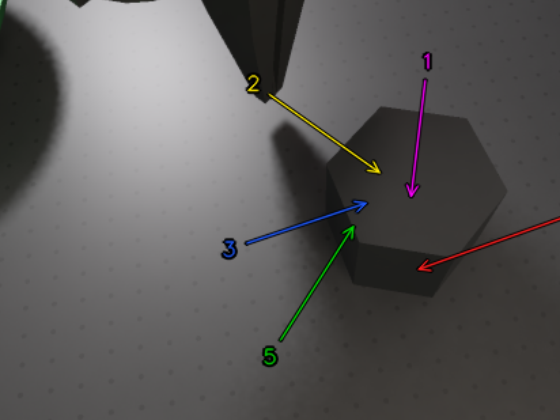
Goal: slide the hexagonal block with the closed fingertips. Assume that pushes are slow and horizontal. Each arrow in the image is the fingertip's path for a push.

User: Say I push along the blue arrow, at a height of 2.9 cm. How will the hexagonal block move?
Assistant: It slides along with almost no turn.
